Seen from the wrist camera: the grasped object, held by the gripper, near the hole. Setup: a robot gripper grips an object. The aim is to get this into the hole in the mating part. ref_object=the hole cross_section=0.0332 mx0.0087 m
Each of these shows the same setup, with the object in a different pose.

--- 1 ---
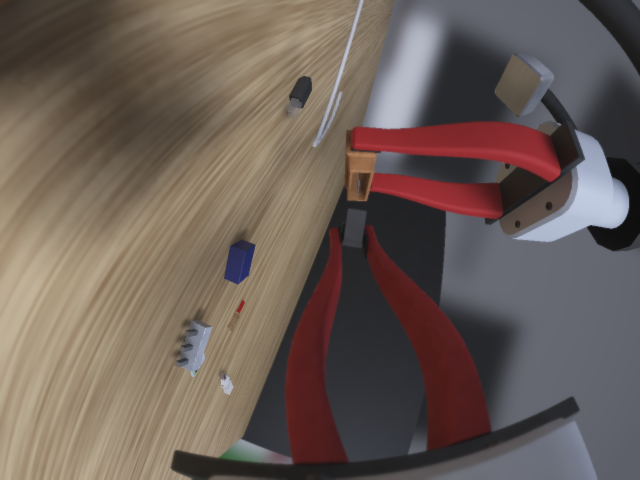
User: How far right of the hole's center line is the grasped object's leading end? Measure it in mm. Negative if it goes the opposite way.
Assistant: -1.6
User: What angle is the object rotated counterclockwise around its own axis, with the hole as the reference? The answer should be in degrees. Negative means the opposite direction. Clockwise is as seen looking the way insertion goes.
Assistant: 0.0
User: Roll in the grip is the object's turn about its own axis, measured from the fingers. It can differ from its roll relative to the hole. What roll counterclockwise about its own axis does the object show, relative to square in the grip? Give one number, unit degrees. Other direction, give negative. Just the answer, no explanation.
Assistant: 4.4
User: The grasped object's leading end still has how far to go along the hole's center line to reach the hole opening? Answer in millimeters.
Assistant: 12.1 mm

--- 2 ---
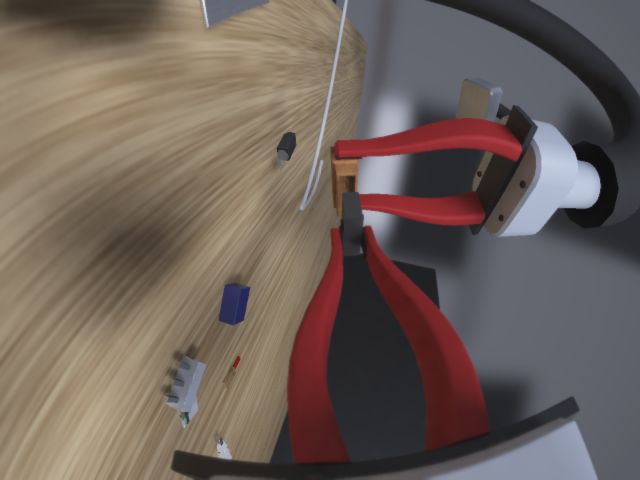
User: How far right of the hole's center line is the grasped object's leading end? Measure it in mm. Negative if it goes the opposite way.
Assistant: 0.0
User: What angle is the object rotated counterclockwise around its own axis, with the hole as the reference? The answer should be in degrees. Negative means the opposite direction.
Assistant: 0.0
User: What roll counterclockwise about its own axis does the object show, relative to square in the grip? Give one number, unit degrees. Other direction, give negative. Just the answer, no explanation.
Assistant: 0.0
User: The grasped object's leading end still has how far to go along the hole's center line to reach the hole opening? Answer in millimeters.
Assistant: 11.9 mm

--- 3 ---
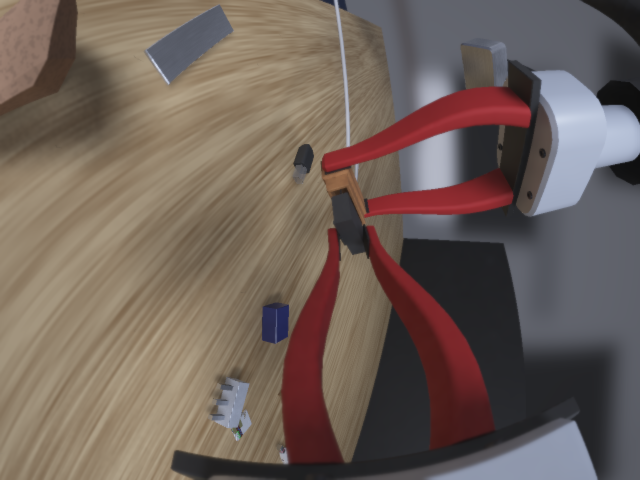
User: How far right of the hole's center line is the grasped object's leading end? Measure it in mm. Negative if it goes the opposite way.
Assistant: 0.0
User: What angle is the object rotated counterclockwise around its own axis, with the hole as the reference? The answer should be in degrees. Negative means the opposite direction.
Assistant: -0.1
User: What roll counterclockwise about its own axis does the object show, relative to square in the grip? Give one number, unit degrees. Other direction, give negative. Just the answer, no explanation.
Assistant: 17.7
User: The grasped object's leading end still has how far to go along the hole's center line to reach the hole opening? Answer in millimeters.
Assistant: 2.2 mm

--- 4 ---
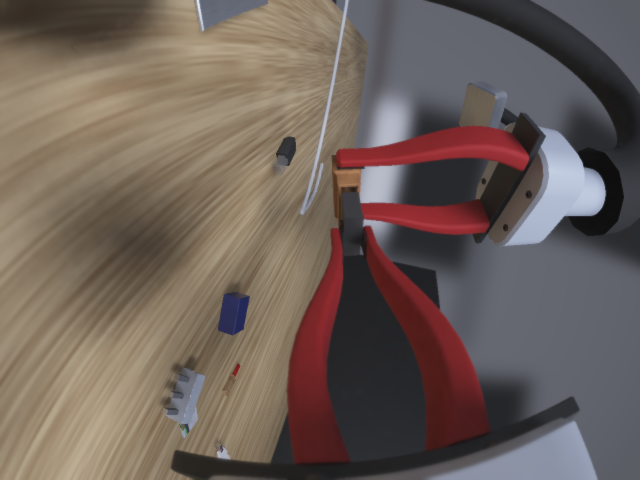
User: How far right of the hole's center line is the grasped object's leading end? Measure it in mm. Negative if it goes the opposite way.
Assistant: -0.1
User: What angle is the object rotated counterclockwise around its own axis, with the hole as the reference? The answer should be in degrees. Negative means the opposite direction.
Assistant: 0.0
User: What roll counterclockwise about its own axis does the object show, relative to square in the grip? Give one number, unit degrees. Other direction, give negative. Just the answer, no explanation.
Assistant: 0.0
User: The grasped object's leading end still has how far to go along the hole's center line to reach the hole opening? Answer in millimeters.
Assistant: 3.6 mm

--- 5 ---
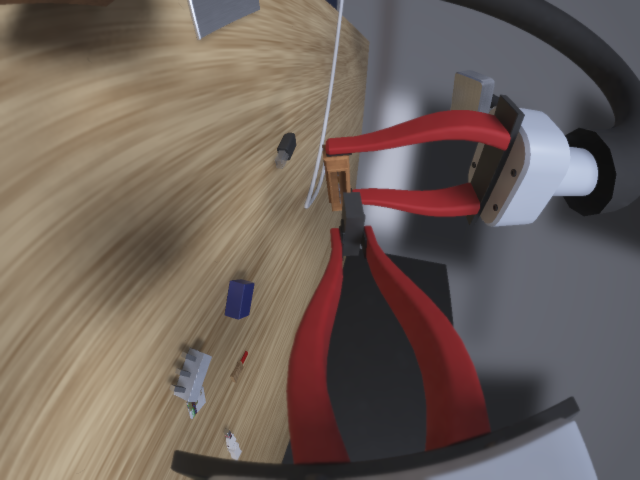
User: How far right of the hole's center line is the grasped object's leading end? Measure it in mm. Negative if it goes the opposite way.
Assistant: 3.9
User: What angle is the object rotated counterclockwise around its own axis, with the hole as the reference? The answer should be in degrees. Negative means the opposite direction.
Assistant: -5.5
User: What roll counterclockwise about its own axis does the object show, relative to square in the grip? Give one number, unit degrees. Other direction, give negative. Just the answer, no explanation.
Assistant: -2.4
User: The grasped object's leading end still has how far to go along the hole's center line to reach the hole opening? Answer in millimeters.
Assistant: 19.4 mm

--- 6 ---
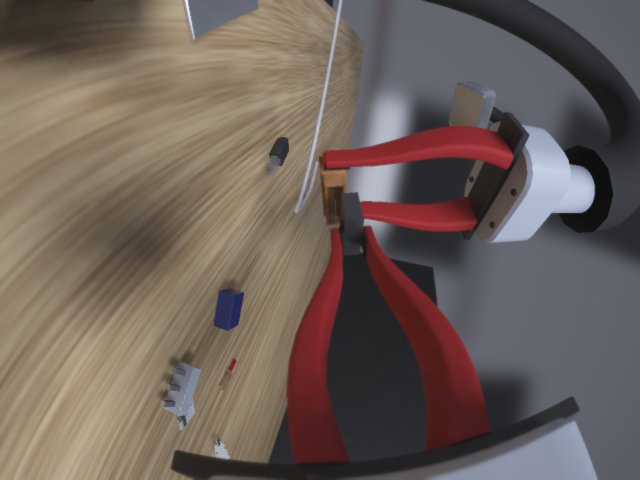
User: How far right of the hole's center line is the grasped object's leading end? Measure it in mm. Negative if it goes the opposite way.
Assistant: 6.8
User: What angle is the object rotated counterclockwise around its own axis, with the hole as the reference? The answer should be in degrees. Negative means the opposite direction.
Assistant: 0.0
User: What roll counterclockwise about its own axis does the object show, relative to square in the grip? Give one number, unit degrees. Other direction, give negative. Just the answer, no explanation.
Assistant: 0.0
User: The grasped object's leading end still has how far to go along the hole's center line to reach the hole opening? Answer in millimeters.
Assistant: 8.9 mm

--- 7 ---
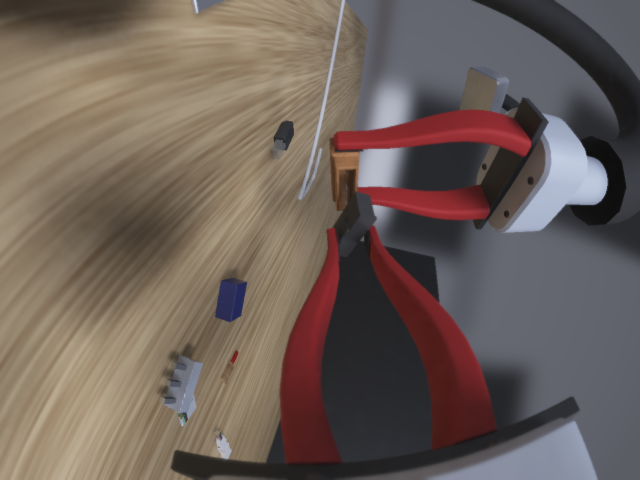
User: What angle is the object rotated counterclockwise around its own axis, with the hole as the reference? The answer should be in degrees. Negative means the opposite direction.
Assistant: -24.0
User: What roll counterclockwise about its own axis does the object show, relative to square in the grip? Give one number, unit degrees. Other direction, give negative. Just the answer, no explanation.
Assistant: -24.0
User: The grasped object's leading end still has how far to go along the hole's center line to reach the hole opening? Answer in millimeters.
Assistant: 8.9 mm

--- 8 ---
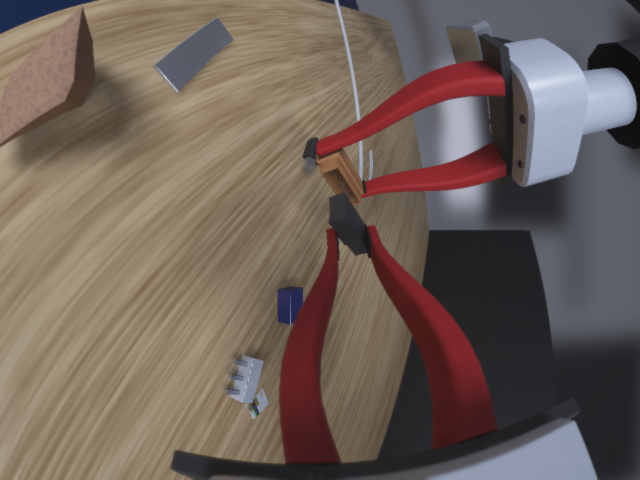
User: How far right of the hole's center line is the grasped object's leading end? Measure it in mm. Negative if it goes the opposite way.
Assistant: 2.1
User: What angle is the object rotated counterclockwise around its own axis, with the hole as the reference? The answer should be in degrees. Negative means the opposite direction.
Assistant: -0.4
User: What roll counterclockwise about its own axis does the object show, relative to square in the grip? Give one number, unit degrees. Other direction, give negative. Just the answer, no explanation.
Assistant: 24.2
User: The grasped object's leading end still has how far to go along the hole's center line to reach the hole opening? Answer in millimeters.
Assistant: 20.4 mm
